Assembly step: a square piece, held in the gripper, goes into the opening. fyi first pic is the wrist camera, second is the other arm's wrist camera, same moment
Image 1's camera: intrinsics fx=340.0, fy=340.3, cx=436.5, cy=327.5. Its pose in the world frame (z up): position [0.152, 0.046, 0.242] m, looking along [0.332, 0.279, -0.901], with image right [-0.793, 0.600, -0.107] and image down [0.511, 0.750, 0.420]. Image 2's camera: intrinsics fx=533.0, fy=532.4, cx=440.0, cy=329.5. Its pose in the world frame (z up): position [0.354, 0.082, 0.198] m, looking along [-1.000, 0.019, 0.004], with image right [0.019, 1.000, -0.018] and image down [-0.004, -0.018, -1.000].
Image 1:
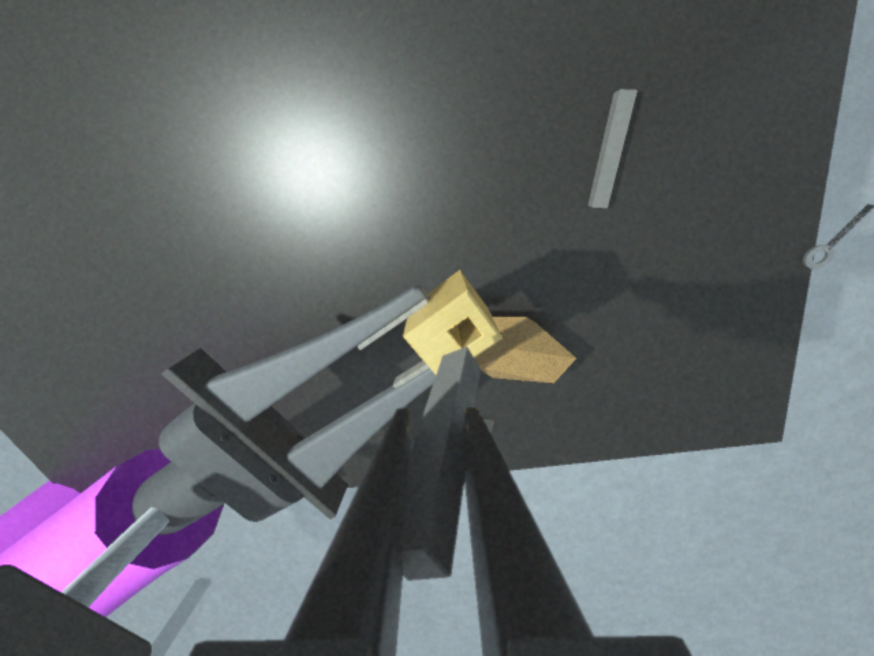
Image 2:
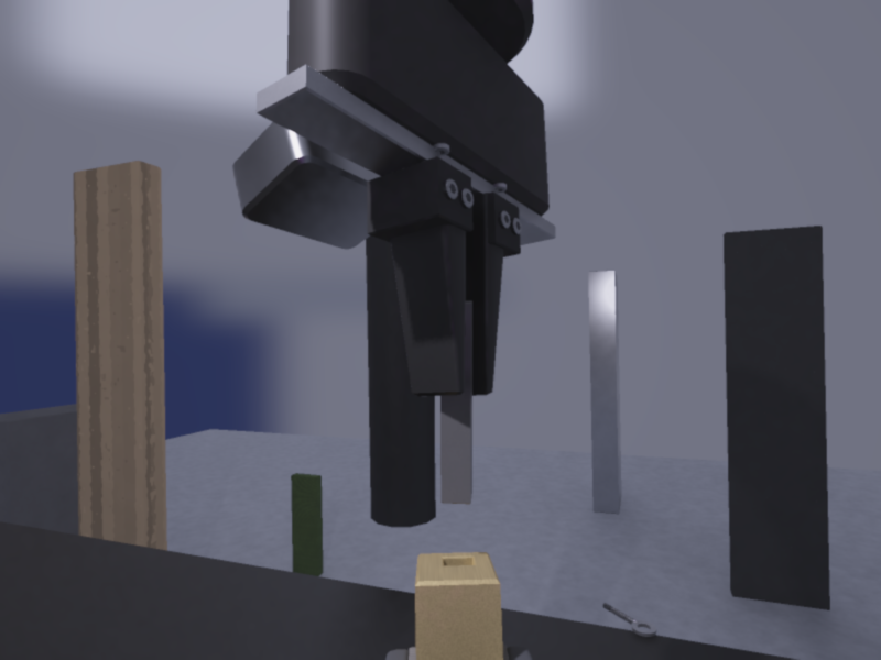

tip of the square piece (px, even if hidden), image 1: x=461, y=361
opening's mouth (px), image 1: x=465, y=333
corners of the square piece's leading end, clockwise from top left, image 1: x=444, y=355, x=466, y=346, x=478, y=366, x=456, y=374
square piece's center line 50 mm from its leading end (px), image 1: x=428, y=504
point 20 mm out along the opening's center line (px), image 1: x=470, y=356
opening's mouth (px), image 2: x=458, y=560
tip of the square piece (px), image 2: x=457, y=497
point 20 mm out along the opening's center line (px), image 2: x=456, y=494
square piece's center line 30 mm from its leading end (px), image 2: x=456, y=403
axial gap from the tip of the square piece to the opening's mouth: 20 mm
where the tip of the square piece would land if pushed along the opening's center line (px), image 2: x=458, y=564
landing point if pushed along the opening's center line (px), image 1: x=457, y=338
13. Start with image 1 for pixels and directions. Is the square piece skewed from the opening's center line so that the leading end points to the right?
yes
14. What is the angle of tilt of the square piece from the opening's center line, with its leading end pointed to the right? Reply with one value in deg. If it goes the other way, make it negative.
+13
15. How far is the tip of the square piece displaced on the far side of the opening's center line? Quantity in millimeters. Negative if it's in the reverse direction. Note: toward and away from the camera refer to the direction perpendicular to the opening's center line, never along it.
+1
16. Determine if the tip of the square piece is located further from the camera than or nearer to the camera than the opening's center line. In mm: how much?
further, 1 mm
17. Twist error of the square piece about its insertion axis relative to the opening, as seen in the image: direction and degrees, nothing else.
clockwise 7°
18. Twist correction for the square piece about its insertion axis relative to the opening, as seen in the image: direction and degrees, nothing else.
counterclockwise 7°
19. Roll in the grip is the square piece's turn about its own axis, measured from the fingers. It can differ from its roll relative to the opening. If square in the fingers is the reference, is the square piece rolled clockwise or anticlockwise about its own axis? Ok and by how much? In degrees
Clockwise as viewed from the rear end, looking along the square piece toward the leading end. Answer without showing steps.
anticlockwise, 30°
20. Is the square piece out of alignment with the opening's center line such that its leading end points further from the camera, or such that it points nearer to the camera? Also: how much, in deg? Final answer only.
nearer, 7°
